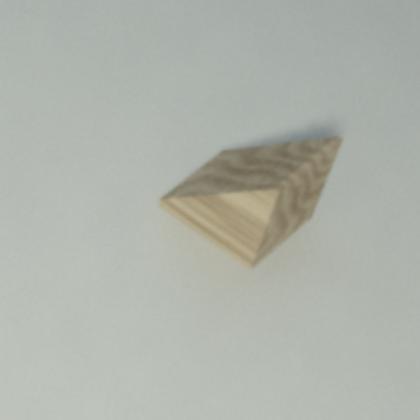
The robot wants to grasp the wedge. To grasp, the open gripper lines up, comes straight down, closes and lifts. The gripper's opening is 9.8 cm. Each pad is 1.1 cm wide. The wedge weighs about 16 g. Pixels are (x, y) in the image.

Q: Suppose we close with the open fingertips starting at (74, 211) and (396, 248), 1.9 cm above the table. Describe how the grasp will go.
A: It slips out as the fingers close.
